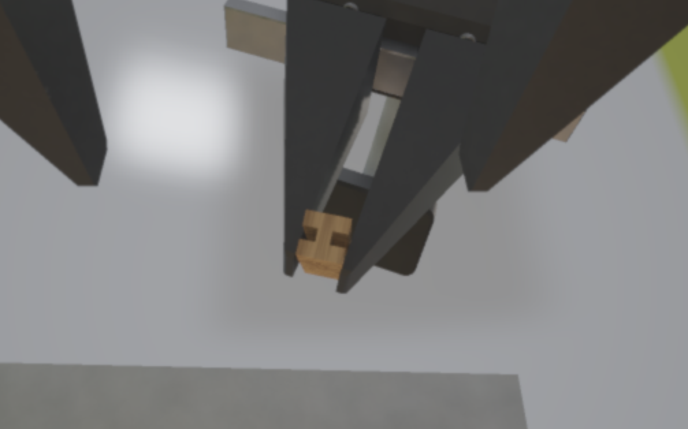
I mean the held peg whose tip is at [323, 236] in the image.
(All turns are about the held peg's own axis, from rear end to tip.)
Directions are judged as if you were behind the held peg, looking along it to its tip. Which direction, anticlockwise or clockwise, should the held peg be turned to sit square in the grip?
anticlockwise

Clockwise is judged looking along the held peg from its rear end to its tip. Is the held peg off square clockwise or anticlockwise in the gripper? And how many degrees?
clockwise, 6 degrees

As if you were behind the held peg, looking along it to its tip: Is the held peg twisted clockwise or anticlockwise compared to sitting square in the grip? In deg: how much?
clockwise, 6 degrees
